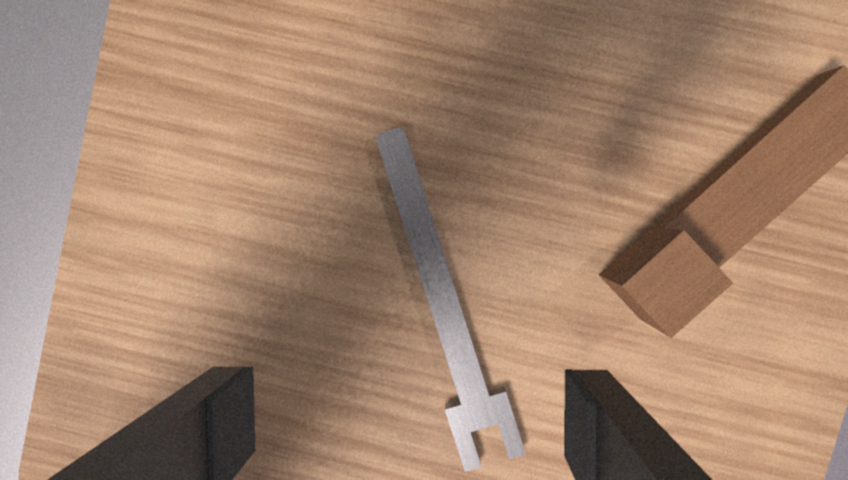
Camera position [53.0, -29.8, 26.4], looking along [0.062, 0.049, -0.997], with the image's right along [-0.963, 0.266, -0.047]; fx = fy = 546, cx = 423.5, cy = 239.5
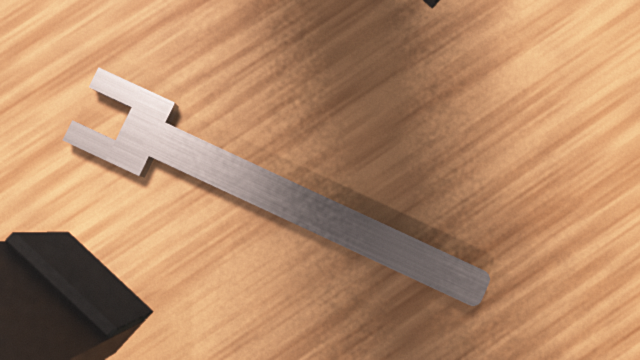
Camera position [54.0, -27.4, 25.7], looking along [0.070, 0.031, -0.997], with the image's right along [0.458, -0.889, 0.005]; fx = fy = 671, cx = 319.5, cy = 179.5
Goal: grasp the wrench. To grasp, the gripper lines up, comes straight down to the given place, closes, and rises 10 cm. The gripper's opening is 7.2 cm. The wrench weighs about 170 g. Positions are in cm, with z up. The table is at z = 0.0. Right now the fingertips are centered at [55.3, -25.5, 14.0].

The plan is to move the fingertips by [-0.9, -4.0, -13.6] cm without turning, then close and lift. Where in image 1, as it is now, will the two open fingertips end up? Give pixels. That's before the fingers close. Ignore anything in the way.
[350, 220] and [501, 219]

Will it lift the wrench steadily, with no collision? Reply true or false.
true
